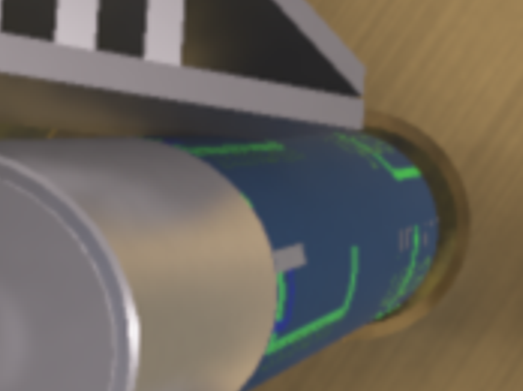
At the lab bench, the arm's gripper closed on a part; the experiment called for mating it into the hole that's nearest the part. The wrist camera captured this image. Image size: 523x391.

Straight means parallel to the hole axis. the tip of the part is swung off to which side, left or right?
right
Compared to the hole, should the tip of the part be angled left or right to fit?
Left.
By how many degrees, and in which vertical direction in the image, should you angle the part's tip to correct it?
8° down
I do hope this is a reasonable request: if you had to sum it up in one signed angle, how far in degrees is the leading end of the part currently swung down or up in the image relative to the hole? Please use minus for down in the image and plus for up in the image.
+8°
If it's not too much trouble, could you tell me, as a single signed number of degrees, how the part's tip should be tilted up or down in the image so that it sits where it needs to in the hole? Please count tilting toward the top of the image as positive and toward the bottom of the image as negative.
-8°
